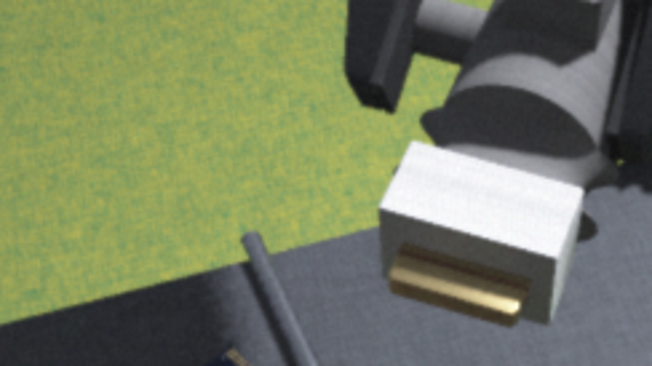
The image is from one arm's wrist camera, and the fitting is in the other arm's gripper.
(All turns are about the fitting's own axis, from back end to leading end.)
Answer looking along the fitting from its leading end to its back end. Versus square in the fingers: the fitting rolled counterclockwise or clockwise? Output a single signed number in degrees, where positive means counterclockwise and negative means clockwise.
-5.3
